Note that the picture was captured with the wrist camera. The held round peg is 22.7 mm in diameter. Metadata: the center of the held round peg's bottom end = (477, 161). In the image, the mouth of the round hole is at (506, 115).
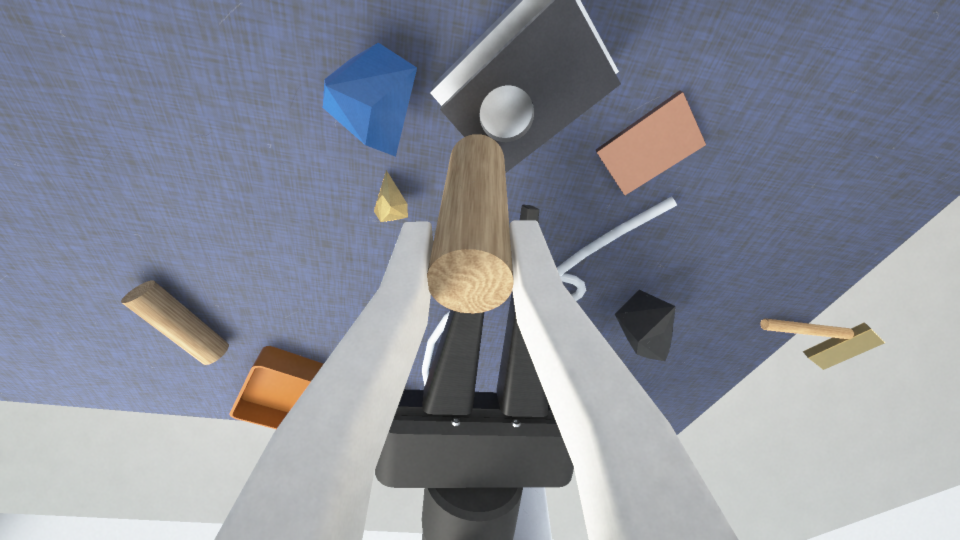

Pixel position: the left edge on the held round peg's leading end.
(450, 163)
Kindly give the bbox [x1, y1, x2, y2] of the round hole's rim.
[479, 85, 534, 142]
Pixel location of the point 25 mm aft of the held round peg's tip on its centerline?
(475, 190)
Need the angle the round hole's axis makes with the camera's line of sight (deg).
17.6
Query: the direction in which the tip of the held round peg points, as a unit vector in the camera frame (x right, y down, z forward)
[0.02, -0.65, 0.76]
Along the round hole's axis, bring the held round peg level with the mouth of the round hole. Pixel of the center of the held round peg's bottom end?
(477, 148)
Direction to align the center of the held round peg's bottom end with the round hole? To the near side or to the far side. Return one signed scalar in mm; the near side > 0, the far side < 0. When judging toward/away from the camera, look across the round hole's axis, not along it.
12.9
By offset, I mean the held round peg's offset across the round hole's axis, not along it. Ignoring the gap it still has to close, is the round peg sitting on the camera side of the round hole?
No
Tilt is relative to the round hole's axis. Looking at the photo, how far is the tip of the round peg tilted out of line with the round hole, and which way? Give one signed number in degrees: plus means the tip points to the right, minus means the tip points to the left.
1.6°
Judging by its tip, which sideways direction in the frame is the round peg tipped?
Right
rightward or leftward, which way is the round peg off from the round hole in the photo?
leftward
